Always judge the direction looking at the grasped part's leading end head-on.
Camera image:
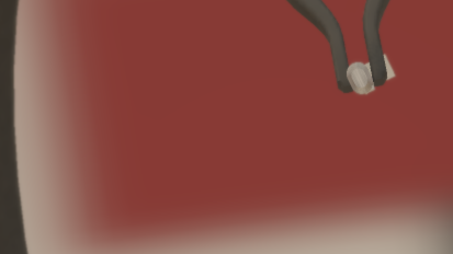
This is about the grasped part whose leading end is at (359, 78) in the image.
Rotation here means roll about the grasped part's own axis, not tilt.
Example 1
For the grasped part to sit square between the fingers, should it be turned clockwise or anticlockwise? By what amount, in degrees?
15.6° clockwise

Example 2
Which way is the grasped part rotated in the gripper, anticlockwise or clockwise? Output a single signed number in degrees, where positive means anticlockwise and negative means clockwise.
+15.6
